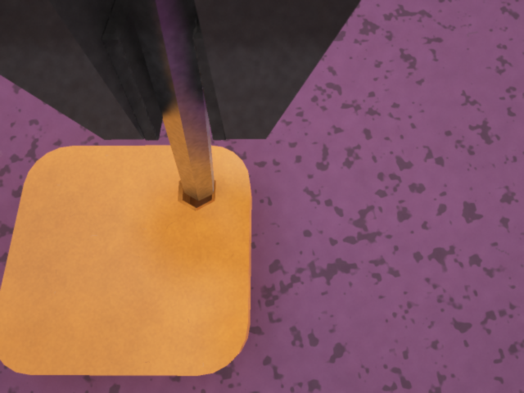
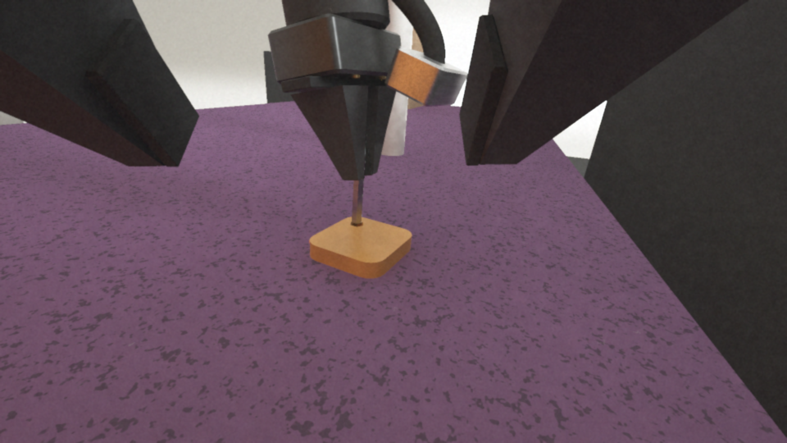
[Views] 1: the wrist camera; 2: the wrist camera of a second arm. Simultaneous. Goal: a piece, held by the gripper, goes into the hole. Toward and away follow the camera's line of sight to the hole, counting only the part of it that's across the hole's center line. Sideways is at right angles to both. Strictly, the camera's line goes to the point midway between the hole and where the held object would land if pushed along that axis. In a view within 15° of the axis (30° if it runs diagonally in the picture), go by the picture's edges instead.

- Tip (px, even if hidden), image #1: (199, 186)
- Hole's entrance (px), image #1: (196, 190)
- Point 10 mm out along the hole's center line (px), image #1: (189, 176)
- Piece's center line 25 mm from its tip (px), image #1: (190, 138)
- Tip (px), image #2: (356, 222)
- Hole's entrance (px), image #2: (357, 223)
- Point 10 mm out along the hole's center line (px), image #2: (357, 211)
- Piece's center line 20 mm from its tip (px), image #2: (357, 197)
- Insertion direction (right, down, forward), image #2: [-0.07, 0.92, 0.39]
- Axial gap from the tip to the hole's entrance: 0.5 mm
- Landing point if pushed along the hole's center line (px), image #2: (356, 223)
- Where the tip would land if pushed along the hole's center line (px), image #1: (200, 187)
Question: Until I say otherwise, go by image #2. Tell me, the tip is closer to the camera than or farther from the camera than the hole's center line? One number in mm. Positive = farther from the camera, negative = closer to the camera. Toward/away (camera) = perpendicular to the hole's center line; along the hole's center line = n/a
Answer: +1.2
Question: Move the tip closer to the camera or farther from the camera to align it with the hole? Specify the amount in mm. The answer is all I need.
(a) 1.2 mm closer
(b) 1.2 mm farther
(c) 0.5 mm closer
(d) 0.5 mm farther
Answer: a
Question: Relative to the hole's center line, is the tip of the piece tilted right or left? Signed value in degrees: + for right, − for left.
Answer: -1
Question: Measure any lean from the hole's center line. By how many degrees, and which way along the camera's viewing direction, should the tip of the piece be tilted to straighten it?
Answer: 6° away from the camera
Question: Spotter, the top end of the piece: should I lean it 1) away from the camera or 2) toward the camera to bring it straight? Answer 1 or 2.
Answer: 2
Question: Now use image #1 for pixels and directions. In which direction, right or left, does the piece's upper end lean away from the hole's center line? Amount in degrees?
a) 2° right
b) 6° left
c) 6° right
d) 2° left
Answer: c
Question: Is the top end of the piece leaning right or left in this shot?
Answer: Right.
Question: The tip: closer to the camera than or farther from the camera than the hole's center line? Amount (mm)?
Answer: 0.5 mm farther
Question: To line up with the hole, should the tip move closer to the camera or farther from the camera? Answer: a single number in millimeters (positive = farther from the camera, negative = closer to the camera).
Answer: -0.5
